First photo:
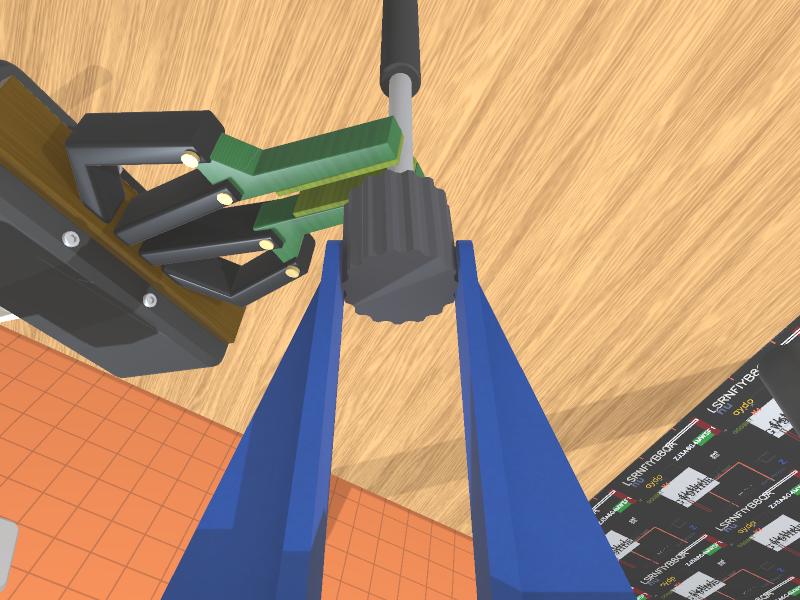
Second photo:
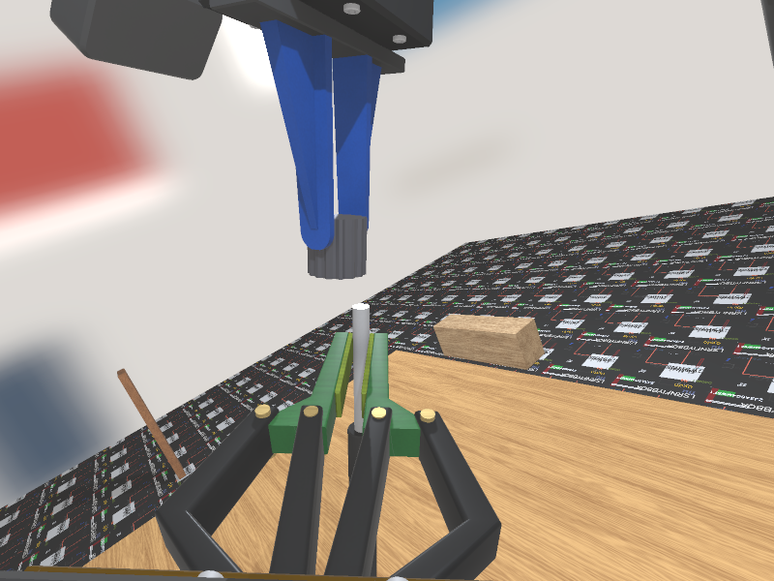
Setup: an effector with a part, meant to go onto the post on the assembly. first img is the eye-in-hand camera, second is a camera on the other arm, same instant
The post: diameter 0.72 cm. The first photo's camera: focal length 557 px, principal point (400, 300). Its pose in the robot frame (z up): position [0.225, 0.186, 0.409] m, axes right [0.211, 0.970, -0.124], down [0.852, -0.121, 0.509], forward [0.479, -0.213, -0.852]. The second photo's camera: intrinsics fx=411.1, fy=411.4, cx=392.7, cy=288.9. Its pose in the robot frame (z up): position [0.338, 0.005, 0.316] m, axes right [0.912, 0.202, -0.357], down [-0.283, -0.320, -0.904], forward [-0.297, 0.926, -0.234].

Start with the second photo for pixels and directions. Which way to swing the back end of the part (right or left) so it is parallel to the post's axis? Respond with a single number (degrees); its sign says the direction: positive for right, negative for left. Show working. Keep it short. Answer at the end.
Leading end at (337, 272)
20 mm back along its center line: (337, 224)
If it were straight, that would be at (336, 224)
The difference has a component of 1.3 px right
At about 2.51 px/mm, that's 1.3 / 2.51 = 0.5 mm
Its back end leans asin(0.5 / 20) = 1° that way, so its leading end points left
=> -1
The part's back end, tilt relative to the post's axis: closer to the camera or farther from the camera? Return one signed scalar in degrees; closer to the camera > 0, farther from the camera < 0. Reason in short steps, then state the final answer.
If it were straight, the part would be seen about 75° from end-on
It's seen about 77° from end-on
Its back end leans 77 - 75 = 2° farther from the camera, so its leading end points closer to the camera
=> -2
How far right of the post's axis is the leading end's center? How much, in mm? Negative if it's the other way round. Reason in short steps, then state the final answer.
Leading end at (337, 272), post at (361, 306)
Gap along the axis ≈ 13.3 mm
Pushed straight on, it lands at (338, 303)
Its miss has a component of 22.8 px left
Scale that way ≈ 2.39 px/mm
Offset = 22.8 / 2.39 = 9.5 mm
=> -9.5
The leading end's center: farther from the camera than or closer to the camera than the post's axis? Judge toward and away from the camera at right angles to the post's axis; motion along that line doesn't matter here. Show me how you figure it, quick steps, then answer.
The second photo: leading end at (337, 272), post at (361, 306)
The first photo: leading end at (396, 211), post at (400, 206)
Let g be the gap along the axis, d the offset away from the second photo's camera, and s the offset to the right in the second photo
s ≈ -9.5 mm
In the second photo it looks 14.1 mm out along the axis: 0.94 g + 0.33 d + 0.01 s = 14.1
In the first photo it looks -0.9 mm across the axis (right is positive): 0.85 d + 0.53 s = -0.9
Solving: g = 13.4 mm, d = 4.9 mm
=> Farther
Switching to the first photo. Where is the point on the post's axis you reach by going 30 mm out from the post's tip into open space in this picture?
(400, 297)
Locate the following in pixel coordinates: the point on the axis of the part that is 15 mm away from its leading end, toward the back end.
(399, 260)
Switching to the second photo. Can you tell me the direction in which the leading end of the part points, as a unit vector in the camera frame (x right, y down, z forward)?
[-0.04, 0.96, 0.26]
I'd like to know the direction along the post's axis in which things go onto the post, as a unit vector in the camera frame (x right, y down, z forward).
[-0.01, 0.96, 0.29]
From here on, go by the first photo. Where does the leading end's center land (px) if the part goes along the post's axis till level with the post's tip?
(396, 173)
